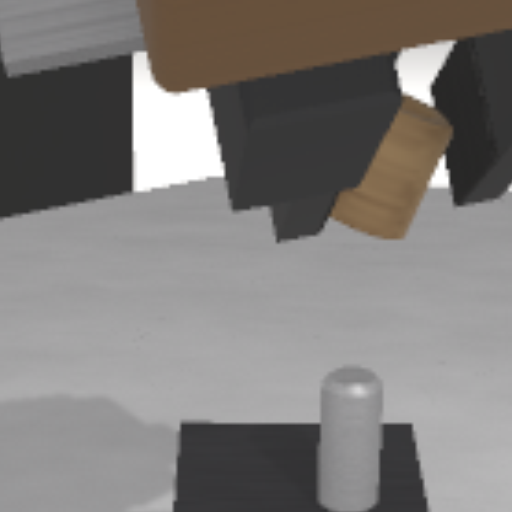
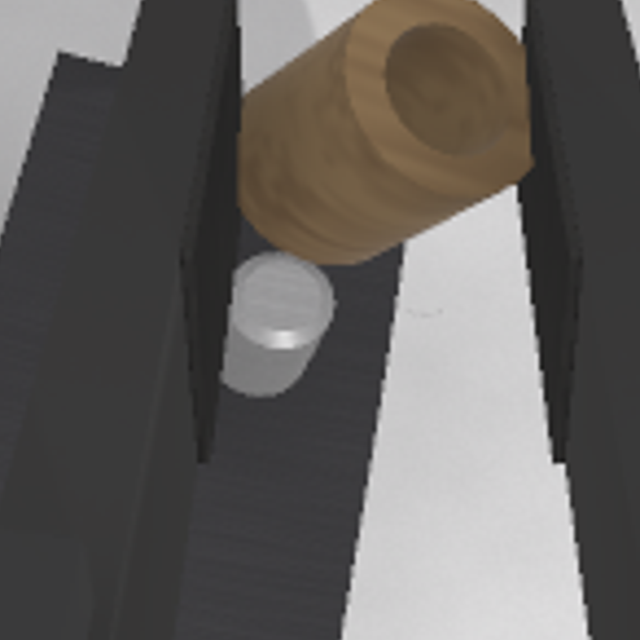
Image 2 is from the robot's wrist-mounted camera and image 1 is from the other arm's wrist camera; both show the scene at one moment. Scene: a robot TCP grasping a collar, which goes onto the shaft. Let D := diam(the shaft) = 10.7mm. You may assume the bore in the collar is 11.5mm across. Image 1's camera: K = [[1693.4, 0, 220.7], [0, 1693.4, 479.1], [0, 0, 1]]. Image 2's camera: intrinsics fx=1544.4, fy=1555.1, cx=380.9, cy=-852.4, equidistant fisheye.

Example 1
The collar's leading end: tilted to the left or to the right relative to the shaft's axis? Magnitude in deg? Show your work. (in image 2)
Leading end at (318, 168)
20 mm back along its center line: (447, 89)
If it were straight, that would be at (353, 75)
The difference has a component of 94.4 px to the right
At about 13.24 px/mm, that's 94.4 / 13.24 = 7.1 mm
Its rear end leans asin(7.1 / 20) = 21° that way, so its leading end points to the left
So: Left, 21°
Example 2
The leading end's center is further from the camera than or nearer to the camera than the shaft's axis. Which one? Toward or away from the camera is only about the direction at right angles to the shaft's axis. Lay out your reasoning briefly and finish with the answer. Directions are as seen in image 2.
Image 2: leading end at (318, 168), shaft at (281, 296)
Image 1: leading end at (354, 215), shaft at (352, 375)
Let g be the gap along the axis, d the offset away from image 2's camera, and s the offset to the right in image 2
s ≈ -1.2 mm
In image 2 it looks 11.9 mm out along the axis: 0.31 g + 0.95 d + 0.01 s = 11.9
In image 1 it looks 26.6 mm out along the axis: 0.91 g + 0.41 d - 0.04 s = 26.6
Solving: g = 27.6 mm, d = 3.5 mm
So: Further
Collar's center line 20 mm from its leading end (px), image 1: (404, 104)
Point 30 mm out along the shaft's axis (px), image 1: (360, 208)
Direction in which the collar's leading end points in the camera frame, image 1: [-0.37, 0.84, 0.39]
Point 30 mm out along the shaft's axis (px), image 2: (322, 198)
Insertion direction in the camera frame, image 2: [-0.16, 0.85, 0.50]
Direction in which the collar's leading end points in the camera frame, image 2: [-0.52, 0.74, 0.44]
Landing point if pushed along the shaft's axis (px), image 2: (282, 262)
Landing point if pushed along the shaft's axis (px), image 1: (348, 367)
